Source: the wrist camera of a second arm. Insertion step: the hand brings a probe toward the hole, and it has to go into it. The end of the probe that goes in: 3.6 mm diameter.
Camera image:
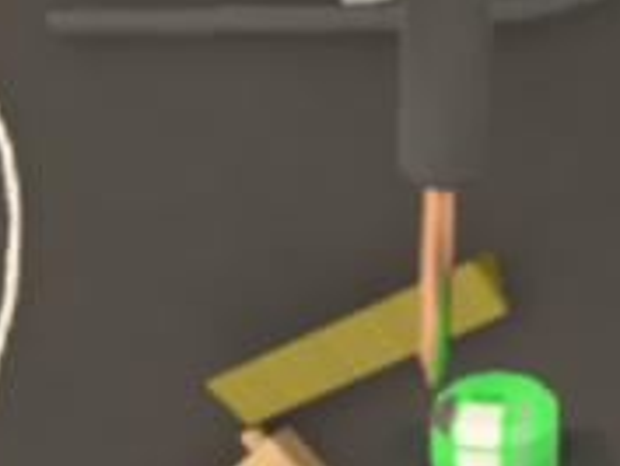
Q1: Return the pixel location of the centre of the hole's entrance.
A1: (489, 396)
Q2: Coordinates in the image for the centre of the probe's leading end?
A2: (432, 387)
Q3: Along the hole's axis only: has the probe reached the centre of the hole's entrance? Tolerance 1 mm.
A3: yes
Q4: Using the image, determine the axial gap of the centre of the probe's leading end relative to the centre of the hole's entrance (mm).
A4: 0.2 mm
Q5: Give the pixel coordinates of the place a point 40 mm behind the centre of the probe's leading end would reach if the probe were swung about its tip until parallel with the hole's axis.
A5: (415, 53)
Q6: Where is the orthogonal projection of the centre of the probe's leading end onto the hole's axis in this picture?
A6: (489, 394)
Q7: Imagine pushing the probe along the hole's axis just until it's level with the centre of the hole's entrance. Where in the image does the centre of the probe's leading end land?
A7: (432, 389)
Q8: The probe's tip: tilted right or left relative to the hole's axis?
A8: left
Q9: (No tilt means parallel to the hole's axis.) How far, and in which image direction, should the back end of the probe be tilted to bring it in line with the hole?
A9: 4° to the left
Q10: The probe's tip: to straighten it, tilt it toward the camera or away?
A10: Toward, by 13°.
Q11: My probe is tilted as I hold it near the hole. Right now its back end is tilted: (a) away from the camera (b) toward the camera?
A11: b
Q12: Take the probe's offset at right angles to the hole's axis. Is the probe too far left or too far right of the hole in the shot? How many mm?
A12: Left, 7.0 mm
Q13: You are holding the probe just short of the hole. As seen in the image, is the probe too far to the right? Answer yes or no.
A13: No
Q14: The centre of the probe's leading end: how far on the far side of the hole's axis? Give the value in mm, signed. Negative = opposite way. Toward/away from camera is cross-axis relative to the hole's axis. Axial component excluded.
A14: +2.5
